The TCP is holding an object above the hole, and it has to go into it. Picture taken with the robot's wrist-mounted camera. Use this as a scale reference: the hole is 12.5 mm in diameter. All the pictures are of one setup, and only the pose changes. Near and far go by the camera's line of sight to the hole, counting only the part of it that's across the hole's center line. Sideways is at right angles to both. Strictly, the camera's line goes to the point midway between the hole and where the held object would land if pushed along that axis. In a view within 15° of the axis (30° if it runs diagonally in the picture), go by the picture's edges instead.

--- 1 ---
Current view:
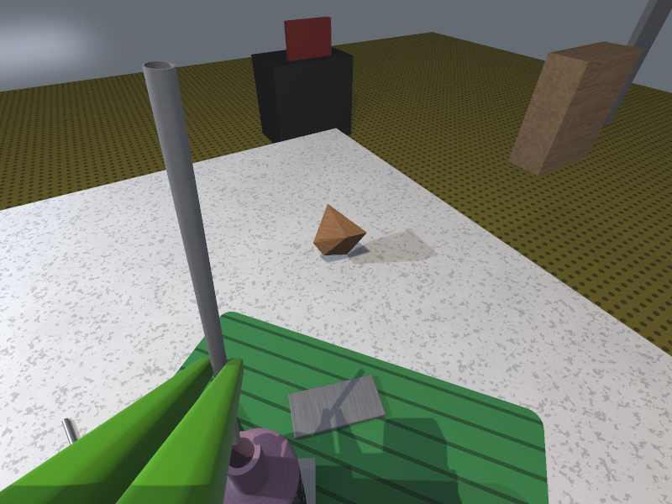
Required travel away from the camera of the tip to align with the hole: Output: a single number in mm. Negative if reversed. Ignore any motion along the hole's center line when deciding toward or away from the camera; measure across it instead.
4.8
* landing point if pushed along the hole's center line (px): [246, 461]

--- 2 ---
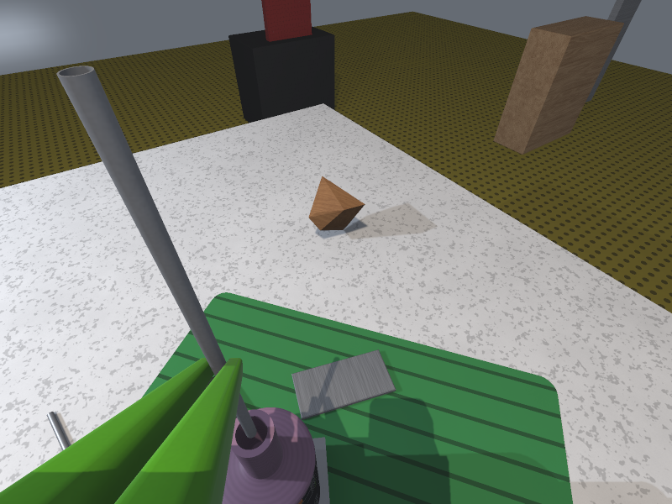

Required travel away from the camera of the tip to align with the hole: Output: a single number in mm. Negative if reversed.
0.0

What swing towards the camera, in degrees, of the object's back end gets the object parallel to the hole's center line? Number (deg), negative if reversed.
0
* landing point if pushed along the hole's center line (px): [251, 432]

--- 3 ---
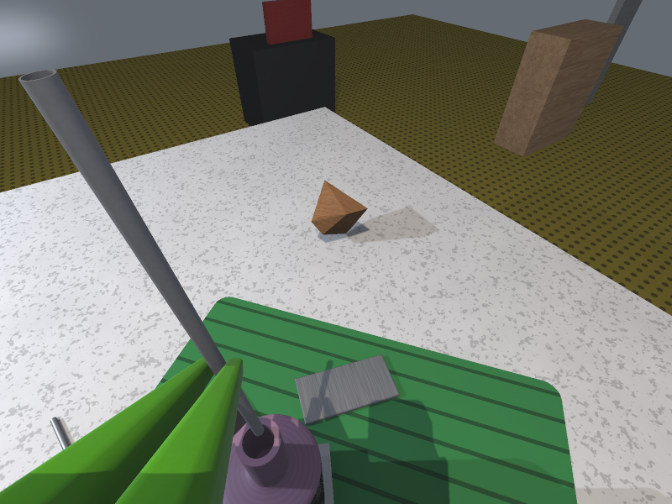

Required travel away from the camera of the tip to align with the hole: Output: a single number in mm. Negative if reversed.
-2.6
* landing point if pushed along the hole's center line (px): [259, 432]

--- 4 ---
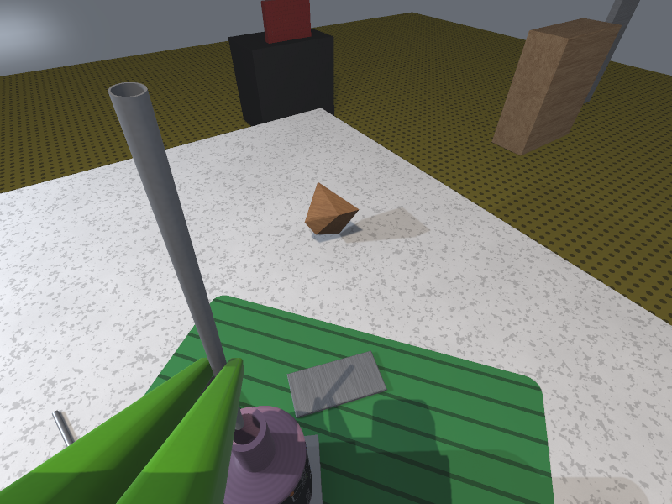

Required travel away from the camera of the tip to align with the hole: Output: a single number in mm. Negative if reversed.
1.5

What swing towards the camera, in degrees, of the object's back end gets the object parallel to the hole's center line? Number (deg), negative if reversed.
-6
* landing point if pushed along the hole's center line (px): [243, 433]

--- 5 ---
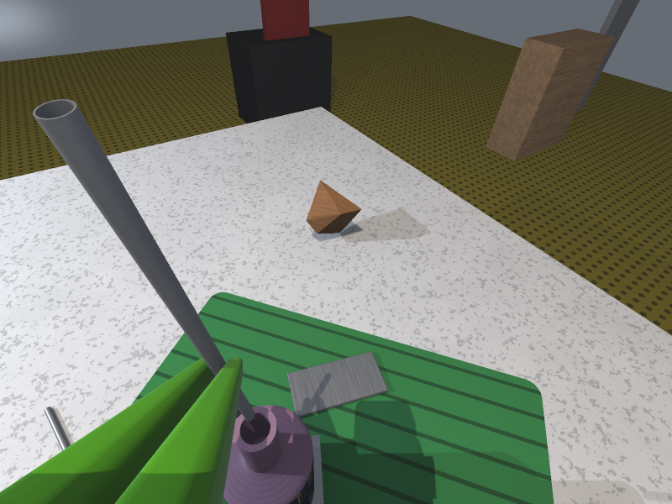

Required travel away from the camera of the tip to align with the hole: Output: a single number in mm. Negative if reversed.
-3.0

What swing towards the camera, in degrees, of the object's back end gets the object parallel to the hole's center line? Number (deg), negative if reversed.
-6
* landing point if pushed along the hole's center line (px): [252, 421]

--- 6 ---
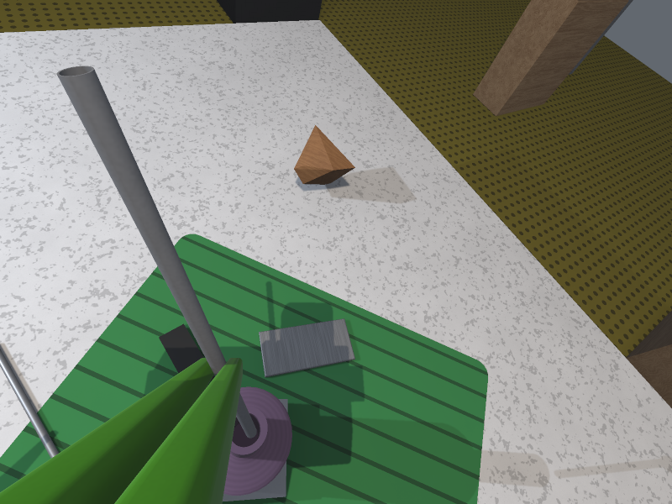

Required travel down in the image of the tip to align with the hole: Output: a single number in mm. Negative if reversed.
-1.5

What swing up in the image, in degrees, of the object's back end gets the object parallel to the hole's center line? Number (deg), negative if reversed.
-13
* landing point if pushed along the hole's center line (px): [250, 433]

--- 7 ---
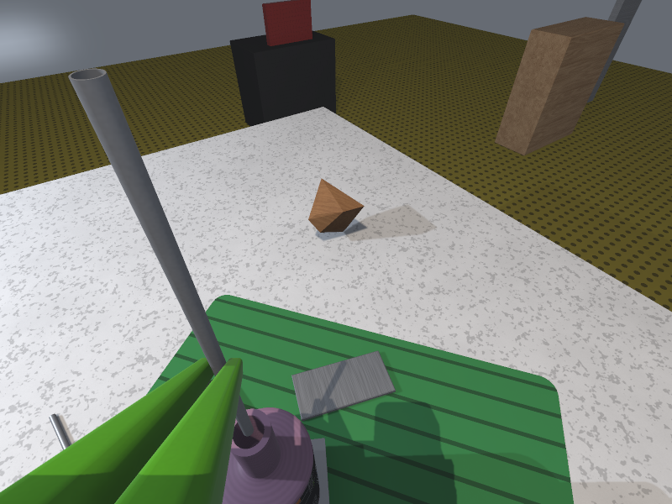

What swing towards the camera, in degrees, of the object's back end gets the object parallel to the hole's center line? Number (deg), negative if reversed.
-2
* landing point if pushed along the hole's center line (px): [248, 431]

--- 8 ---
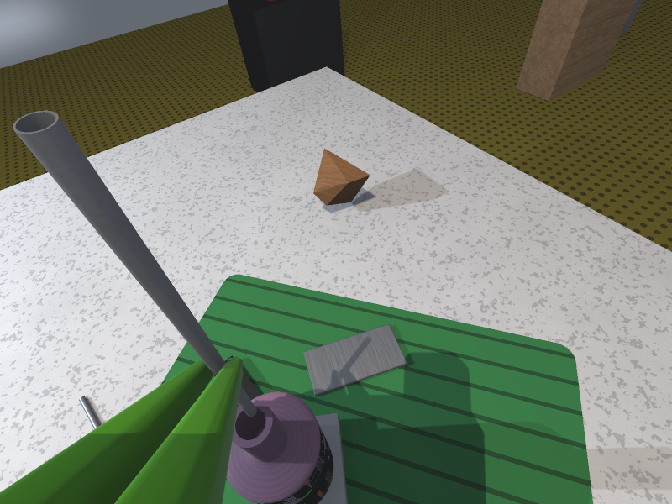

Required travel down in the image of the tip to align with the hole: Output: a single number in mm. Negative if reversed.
4.2

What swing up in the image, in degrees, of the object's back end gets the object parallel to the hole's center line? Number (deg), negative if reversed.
3
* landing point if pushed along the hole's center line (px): [251, 411]
